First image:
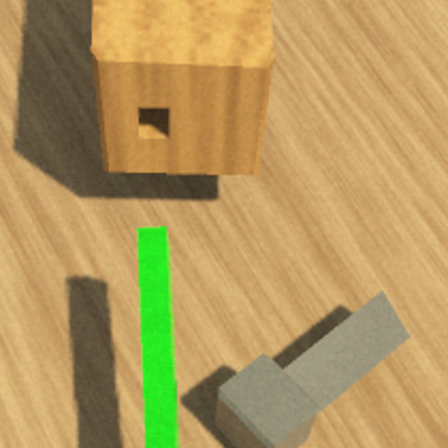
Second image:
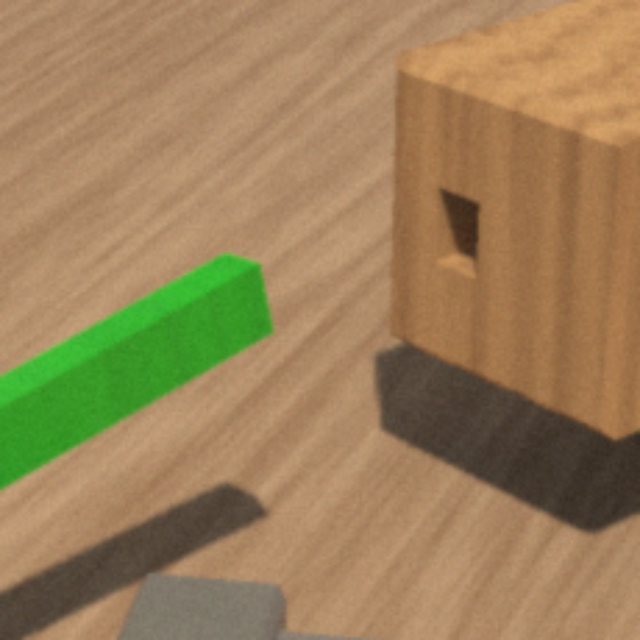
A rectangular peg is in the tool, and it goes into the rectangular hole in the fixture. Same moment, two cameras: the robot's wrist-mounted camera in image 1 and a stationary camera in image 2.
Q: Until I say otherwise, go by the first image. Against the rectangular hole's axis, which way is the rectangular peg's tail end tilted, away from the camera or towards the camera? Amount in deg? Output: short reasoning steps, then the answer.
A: Tip at (153, 236)
30 mm back along its center line: (160, 382)
If it were straight, that would be at (153, 373)
The difference has a component of 10.8 px away from the camera
At about 2.41 px/mm, that's 10.8 / 2.41 = 4.5 mm
Its tail end leans asin(4.5 / 30) = 9° that way, so its tip points towards the camera
=> Away, 9 degrees
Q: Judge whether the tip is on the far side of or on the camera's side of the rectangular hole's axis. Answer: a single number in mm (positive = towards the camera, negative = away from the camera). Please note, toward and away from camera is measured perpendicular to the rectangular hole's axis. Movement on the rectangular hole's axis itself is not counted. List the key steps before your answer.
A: The first image: tip at (153, 236), rectangular hole at (153, 123)
The second image: tip at (249, 292), rectangular hole at (457, 232)
Let g be the gap along the axis, d the offset away from the first image's camera, and s the offset to the right in the first image
s ≈ 0.0 mm
In the first image it looks 21.0 mm out along the axis: 0.73 g + 0.68 d = 21.0
In the second image it looks -1.3 mm across the axis (down is positive): 0.85 d + 0.52 s = -1.3
Solving: g = 30.2 mm, d = -1.5 mm
=> +1.5
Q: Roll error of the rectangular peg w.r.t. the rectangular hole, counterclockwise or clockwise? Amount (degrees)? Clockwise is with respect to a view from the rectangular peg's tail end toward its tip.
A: Counterclockwise, 6 degrees
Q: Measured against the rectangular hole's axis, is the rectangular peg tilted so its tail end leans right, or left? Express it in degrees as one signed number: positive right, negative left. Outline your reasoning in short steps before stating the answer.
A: Tip at (153, 236)
30 mm back along its center line: (160, 382)
If it were straight, that would be at (153, 373)
The difference has a component of 6.4 px right
At about 5.44 px/mm, that's 6.4 / 5.44 = 1.2 mm
Its tail end leans asin(1.2 / 30) = 2° that way, so its tip points left
=> +2
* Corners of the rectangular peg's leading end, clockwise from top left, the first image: (136, 228), (166, 226), (170, 245), (142, 247)
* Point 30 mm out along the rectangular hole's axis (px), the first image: (153, 241)
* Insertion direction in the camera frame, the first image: [-0.05, -0.92, 0.39]
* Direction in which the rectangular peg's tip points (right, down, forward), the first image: [-0.07, -0.97, 0.24]
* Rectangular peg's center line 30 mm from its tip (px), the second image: (24, 418)
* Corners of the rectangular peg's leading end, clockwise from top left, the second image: (225, 252), (260, 262), (274, 332), (239, 320)
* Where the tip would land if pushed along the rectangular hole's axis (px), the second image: (457, 219)
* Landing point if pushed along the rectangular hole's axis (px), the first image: (153, 118)
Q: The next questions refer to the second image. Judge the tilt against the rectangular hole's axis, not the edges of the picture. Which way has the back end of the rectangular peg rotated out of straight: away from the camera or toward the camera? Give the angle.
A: Away from the camera, 3°
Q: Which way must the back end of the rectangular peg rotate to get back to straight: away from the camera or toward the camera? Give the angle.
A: Toward the camera, 3°
